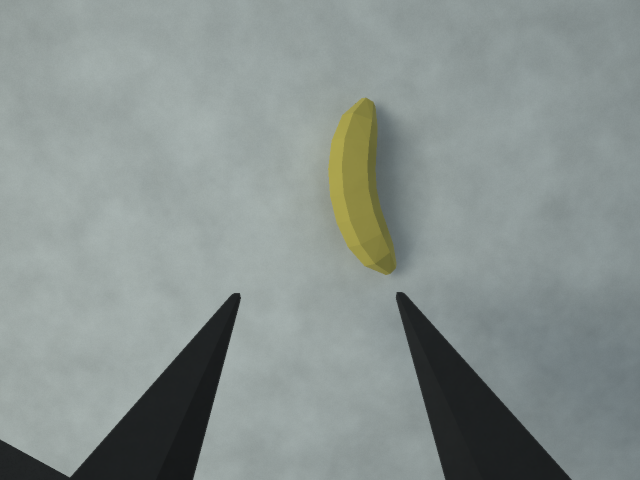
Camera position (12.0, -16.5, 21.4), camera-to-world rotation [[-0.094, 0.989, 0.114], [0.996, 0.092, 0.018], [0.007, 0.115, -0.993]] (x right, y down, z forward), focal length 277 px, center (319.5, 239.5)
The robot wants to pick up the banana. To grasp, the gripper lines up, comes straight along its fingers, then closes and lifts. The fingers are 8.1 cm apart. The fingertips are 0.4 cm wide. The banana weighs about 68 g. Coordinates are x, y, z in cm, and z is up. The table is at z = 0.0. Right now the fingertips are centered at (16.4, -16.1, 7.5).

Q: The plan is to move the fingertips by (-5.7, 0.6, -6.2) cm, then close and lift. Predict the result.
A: It's held firmly, and lifts cleanly.
